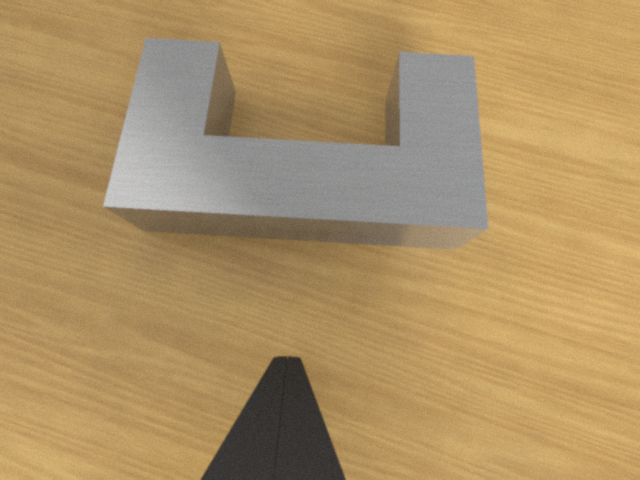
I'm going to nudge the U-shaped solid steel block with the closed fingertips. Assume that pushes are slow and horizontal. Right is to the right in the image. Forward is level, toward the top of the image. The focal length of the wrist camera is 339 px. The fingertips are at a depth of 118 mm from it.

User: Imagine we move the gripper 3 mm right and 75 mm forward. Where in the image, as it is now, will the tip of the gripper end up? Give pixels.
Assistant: (299, 168)

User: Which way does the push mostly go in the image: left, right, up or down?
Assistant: up

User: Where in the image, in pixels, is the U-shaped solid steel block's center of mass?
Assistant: (302, 161)

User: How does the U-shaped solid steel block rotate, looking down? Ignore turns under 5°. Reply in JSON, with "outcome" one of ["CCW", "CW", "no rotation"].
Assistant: {"outcome": "no rotation"}

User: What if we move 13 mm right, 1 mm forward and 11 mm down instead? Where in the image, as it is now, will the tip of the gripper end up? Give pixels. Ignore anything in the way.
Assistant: (324, 355)

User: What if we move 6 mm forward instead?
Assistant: (288, 342)

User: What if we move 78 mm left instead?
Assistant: (62, 360)
